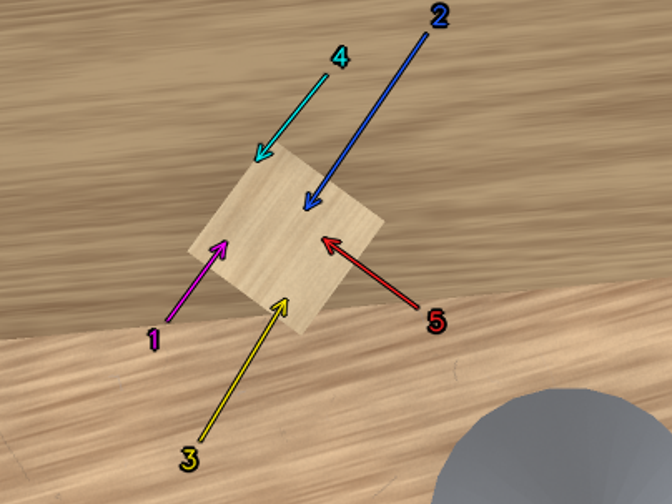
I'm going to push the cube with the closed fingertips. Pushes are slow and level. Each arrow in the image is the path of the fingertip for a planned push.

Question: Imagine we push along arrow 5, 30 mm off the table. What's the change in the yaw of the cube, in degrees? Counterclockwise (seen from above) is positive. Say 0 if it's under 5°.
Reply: 21
